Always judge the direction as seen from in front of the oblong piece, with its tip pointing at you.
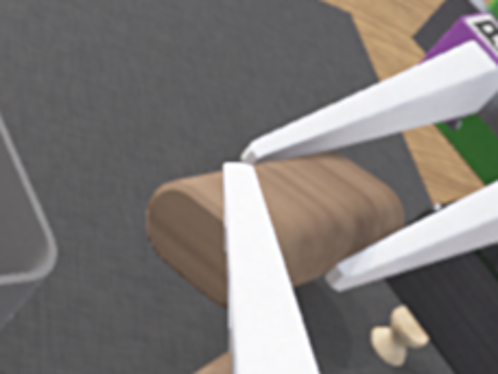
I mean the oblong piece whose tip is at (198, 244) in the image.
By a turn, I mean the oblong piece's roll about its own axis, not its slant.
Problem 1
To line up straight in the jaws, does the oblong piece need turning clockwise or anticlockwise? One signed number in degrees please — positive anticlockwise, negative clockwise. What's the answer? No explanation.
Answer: -19.5
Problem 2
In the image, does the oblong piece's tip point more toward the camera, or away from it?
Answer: toward
